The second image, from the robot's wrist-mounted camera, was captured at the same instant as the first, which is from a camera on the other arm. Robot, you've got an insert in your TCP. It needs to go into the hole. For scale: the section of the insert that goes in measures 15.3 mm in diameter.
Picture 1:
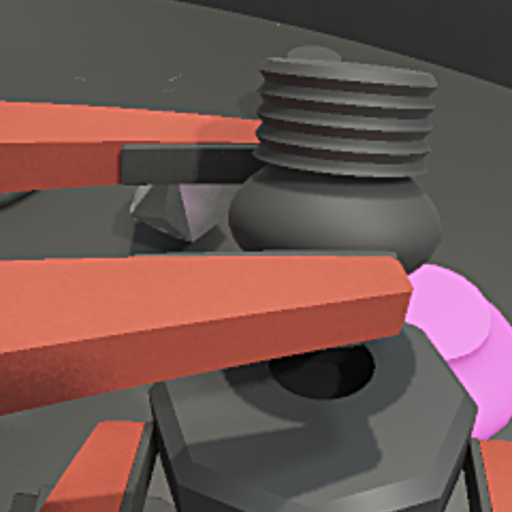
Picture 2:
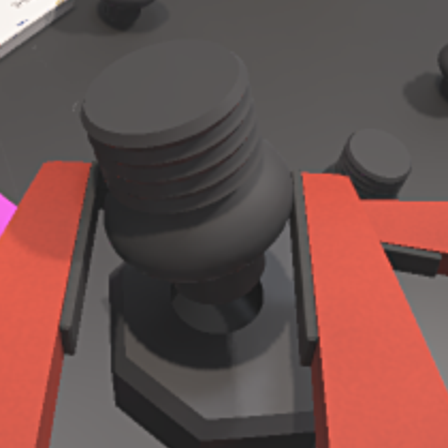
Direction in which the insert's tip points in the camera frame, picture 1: [-0.08, 0.87, 0.49]
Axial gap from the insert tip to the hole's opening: 7 mm
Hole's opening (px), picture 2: (217, 293)

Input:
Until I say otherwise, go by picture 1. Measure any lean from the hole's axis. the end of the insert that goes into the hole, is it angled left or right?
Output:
left

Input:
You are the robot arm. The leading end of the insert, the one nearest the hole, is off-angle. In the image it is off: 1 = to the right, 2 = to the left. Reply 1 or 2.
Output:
2

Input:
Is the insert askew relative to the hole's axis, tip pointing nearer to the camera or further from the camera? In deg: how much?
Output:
17° nearer

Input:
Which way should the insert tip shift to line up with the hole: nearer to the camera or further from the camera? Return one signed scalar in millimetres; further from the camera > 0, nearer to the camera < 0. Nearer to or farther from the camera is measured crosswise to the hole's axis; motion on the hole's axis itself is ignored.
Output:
0
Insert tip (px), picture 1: (324, 326)
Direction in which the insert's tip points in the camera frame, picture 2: [0.23, 0.76, 0.61]
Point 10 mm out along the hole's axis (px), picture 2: (221, 257)
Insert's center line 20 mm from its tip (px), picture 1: (338, 186)
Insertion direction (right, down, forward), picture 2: [-0.04, 0.69, 0.72]
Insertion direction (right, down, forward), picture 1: [-0.03, 0.69, 0.72]
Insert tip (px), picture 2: (219, 269)
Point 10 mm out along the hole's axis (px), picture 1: (324, 308)
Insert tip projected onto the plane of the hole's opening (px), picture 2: (216, 292)
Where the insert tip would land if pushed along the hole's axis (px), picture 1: (322, 362)
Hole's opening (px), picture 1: (321, 362)
